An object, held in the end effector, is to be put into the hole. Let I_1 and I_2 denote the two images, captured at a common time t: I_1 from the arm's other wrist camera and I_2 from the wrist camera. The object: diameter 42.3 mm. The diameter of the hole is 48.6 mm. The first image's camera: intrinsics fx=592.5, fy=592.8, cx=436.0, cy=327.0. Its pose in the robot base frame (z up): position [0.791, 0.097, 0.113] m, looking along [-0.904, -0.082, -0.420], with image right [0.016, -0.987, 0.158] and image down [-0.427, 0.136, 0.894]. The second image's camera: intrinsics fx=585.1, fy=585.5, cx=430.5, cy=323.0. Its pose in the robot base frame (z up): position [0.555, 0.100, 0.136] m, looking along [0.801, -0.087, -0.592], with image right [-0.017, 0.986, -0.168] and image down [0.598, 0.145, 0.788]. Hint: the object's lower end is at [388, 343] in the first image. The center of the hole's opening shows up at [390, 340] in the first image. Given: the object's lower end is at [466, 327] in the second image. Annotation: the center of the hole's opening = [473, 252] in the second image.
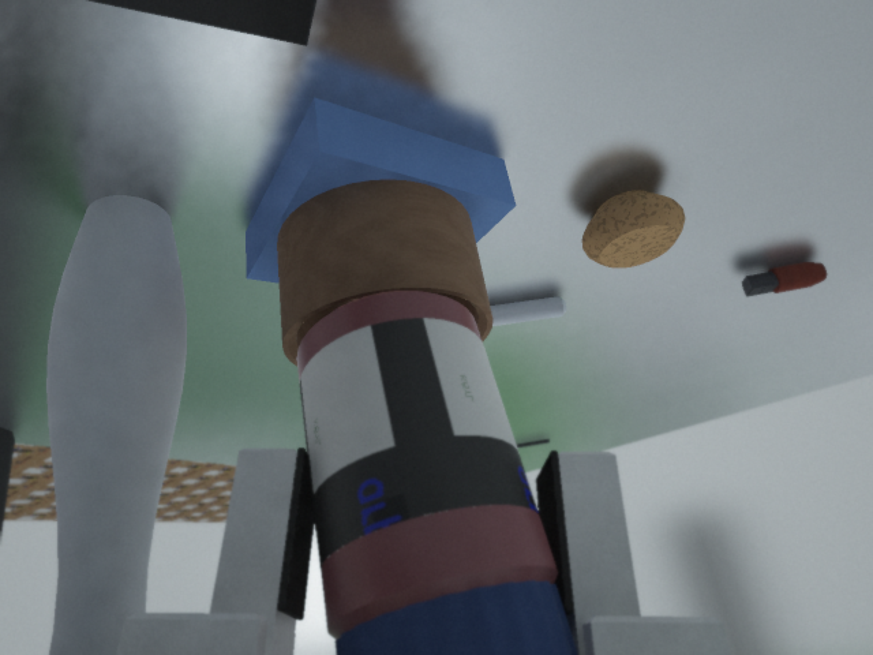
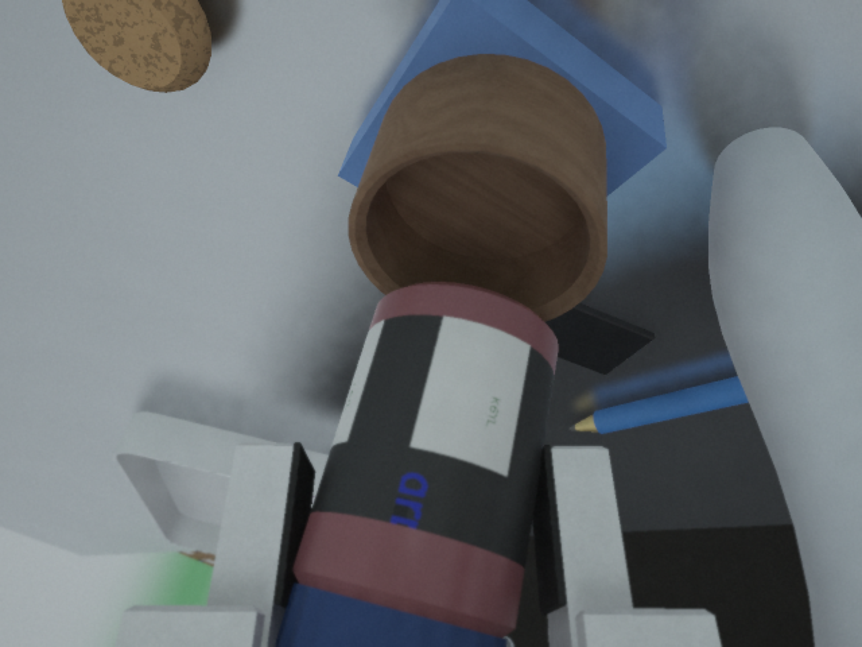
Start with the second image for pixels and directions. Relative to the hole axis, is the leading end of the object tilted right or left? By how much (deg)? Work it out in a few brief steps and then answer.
Leading end at [466, 327]
50 mm back along its center line: [413, 553]
If it were straight, that would be at [430, 548]
The difference has a component of 16.0 px left
At about 5.38 px/mm, that's 16.0 / 5.38 = 3.0 mm
Its rear end leans asin(3.0 / 50) = 3° that way, so its leading end points right
Answer: 3° right
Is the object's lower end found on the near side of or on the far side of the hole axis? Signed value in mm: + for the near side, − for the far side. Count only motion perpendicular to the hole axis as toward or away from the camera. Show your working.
The second image: leading end at [466, 327], hole at [473, 252]
The first image: leading end at [388, 343], hole at [390, 340]
Let g be the gap along the axis, d the offset away from the second image's camera, and s the offset to the right in the second image
s ≈ 1.3 mm
In the second image it looks 17.1 mm out along the axis: 0.72 g + 0.69 d = 17.1
In the first image it looks 0.6 mm out along the axis: 0.91 g - 0.41 d - 0.02 s = 0.6
Solving: g = 8.1 mm, d = 16.4 mm
Answer: -16.4
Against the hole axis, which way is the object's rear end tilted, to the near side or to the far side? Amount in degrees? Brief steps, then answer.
If it were straight, the object would be seen about 53° from end-on
It's seen about 63° from end-on
Its rear end leans 63 - 53 = 10° to the far side, so its leading end points to the near side
Answer: 10° to the far side
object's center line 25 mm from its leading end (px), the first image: [408, 439]
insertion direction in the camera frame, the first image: [-0.16, -0.89, 0.42]
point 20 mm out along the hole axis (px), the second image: [460, 326]
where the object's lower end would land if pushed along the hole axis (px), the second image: [471, 301]
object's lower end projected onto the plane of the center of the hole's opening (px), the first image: [383, 312]
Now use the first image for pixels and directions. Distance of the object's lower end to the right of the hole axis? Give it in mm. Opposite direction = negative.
-0.6
